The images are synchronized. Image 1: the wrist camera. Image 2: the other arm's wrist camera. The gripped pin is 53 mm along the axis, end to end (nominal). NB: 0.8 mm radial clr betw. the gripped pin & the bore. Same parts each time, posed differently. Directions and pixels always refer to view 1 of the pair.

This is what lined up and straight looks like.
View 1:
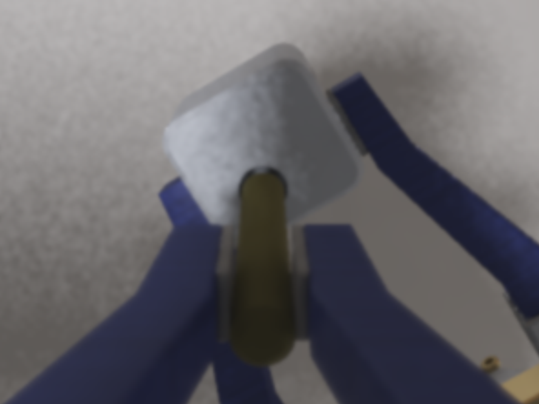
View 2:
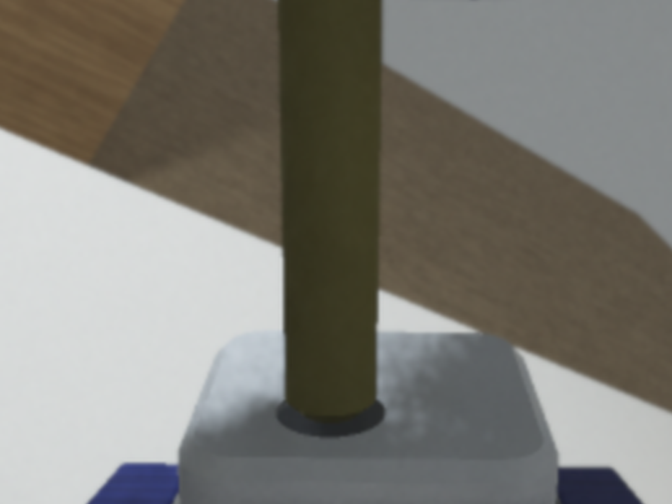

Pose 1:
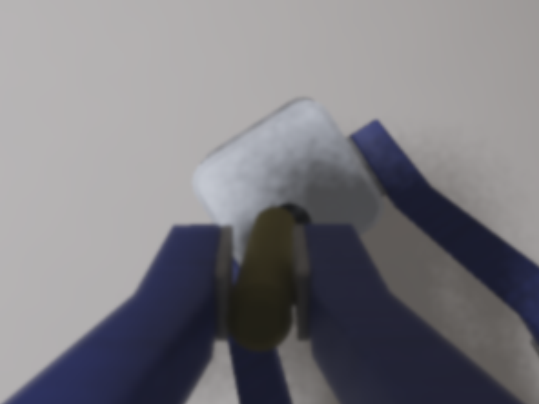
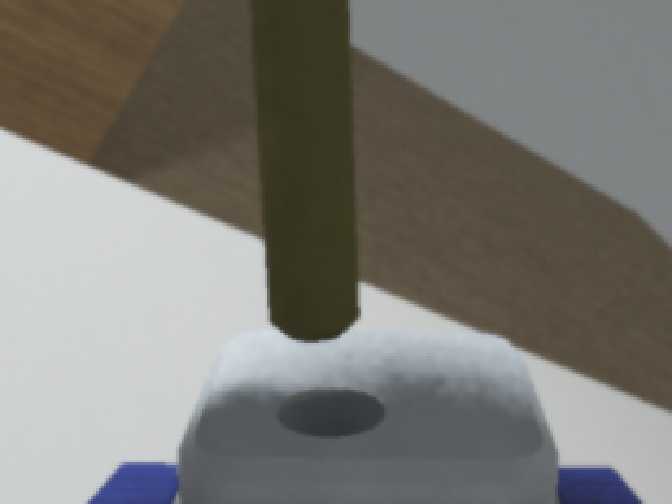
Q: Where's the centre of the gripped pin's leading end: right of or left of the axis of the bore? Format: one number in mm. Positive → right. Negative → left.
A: -2.9

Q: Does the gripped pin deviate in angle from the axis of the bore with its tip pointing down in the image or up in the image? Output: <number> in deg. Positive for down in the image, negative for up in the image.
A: 0
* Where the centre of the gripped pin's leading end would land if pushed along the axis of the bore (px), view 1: [274, 219]
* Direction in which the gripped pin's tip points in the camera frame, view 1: [0.03, 0.02, 1.00]

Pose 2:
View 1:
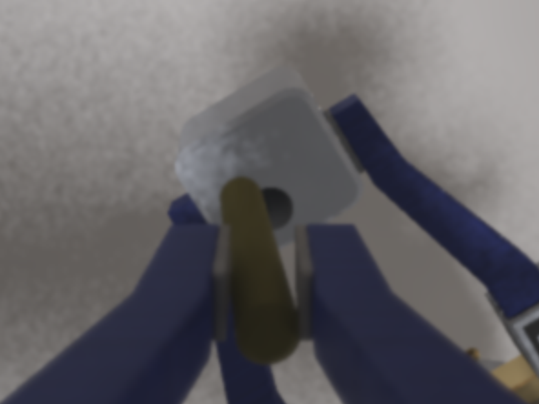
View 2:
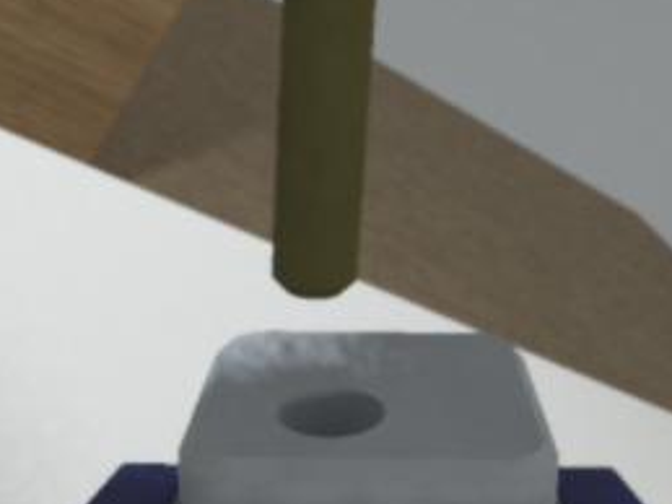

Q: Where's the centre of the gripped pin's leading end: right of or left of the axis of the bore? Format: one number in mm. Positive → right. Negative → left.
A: -5.7

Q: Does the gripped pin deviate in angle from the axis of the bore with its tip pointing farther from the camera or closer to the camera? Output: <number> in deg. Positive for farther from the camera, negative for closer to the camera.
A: +3
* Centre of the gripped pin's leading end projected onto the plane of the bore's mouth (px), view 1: [238, 179]
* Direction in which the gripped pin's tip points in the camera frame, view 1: [-0.13, -0.15, 0.98]

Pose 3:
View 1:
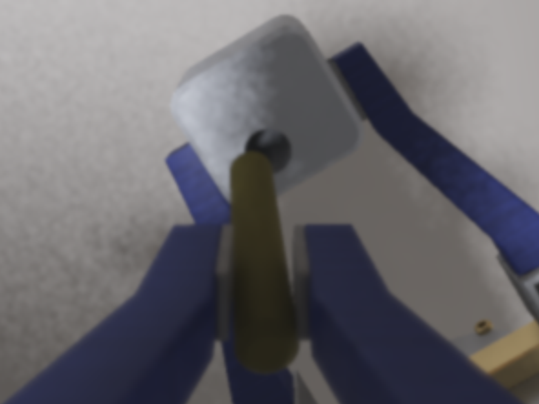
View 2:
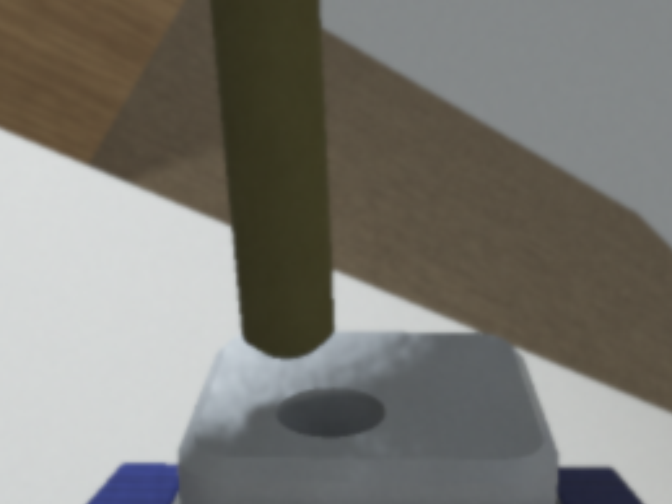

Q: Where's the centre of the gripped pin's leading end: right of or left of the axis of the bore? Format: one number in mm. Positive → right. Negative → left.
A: -3.7

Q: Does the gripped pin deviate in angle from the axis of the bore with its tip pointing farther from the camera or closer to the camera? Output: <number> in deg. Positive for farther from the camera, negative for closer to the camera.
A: -8
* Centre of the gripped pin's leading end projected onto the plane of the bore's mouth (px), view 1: [250, 157]
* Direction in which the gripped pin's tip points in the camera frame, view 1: [-0.09, -0.29, 0.95]

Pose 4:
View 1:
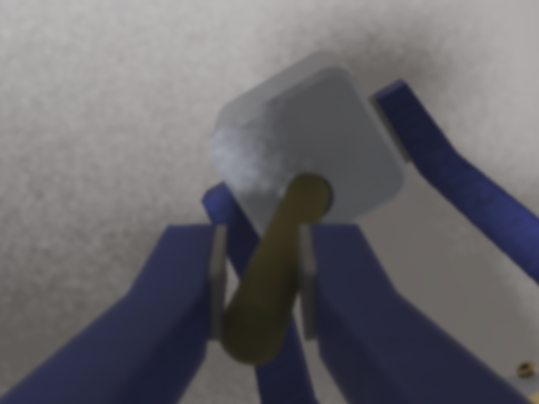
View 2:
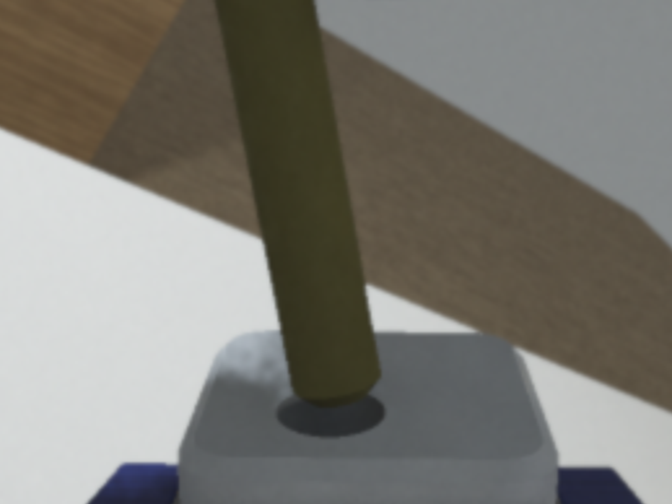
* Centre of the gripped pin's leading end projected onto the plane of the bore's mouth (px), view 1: [308, 189]
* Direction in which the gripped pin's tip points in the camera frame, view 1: [0.18, -0.17, 0.97]
